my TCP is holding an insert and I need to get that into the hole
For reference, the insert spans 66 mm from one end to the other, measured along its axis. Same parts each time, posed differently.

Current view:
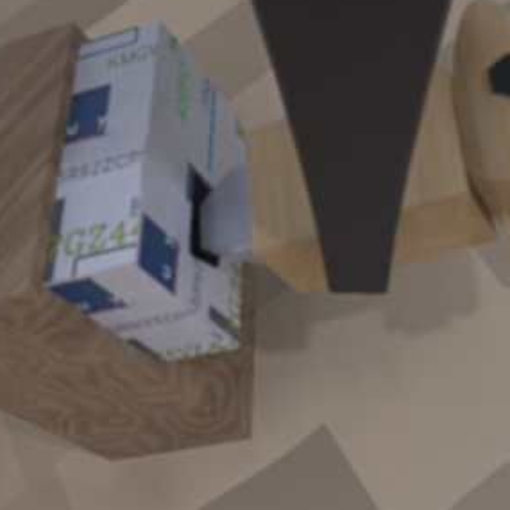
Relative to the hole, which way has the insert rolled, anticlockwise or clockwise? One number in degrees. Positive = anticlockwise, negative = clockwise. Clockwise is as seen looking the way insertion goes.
+2
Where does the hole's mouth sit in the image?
(206, 224)

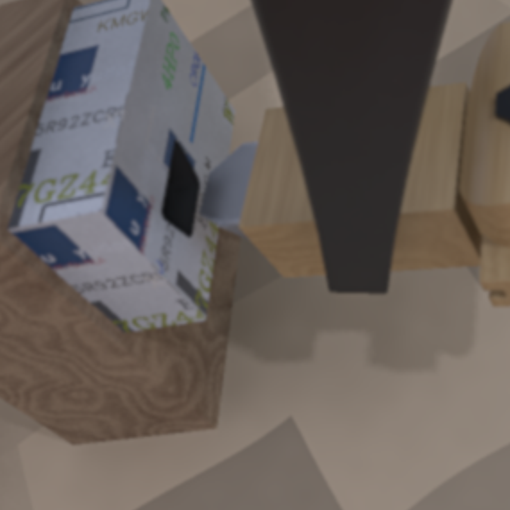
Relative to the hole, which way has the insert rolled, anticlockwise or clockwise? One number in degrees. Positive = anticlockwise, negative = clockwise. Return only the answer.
+2
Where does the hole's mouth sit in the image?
(182, 192)

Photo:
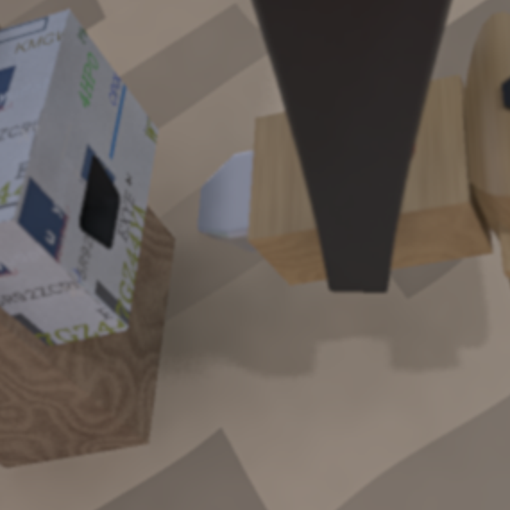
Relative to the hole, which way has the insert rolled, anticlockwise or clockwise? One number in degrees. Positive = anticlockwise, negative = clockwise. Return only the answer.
+7
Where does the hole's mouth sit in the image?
(101, 206)

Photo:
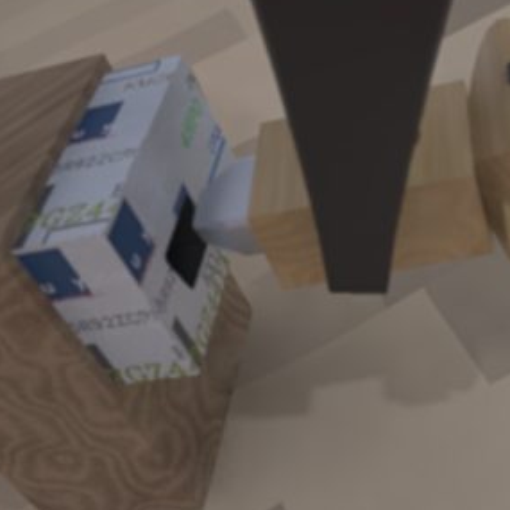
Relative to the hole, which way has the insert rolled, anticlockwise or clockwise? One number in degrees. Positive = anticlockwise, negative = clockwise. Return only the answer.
+3
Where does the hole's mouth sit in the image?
(188, 245)

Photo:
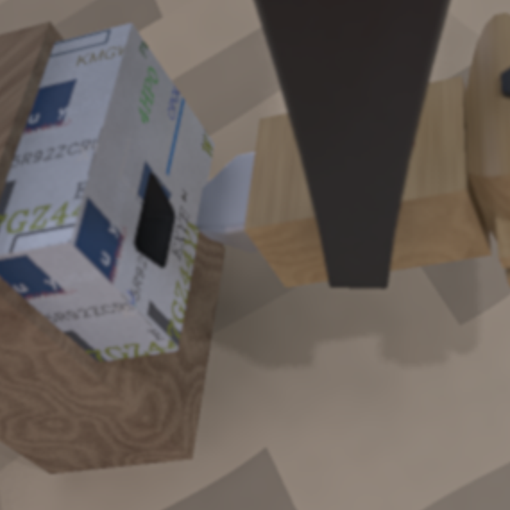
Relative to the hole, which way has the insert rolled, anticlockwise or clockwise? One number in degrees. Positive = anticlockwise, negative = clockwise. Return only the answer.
0
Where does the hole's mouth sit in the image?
(156, 224)

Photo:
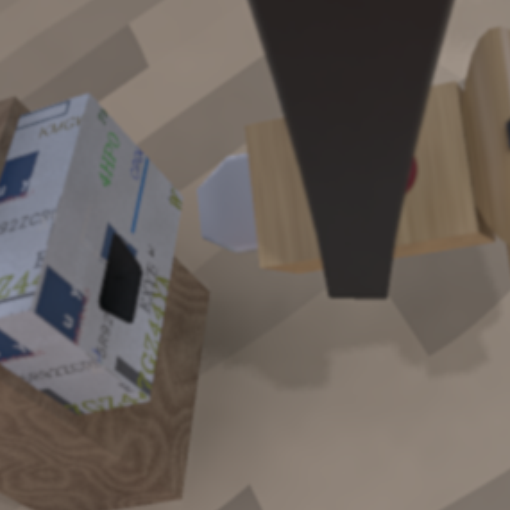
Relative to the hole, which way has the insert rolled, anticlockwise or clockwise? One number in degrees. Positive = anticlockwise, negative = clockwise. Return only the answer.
+30
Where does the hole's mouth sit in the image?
(122, 282)

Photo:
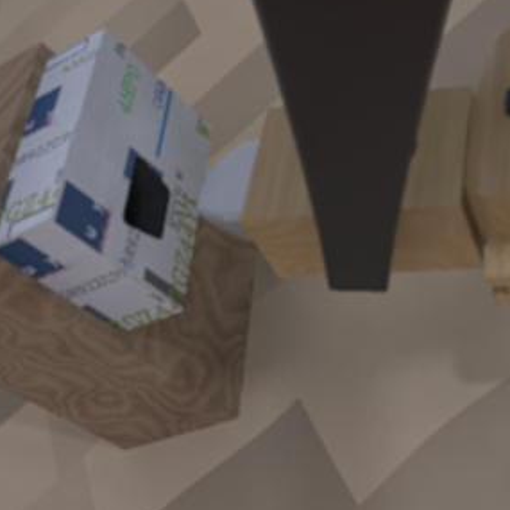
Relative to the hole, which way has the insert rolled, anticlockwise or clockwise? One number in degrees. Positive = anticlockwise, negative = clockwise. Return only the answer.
0
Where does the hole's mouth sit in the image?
(148, 201)

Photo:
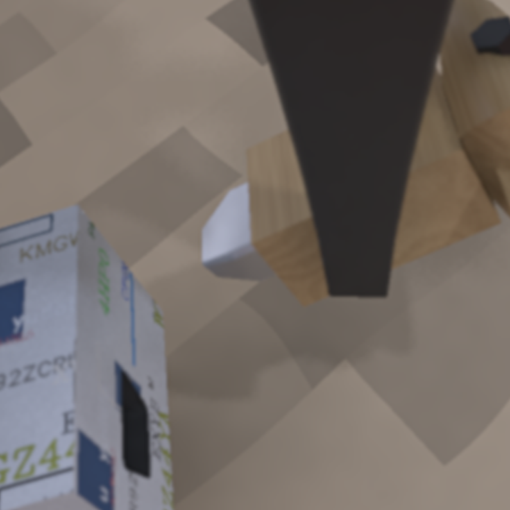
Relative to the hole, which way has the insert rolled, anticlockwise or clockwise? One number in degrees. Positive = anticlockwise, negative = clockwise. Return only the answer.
-9
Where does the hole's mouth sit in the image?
(136, 429)
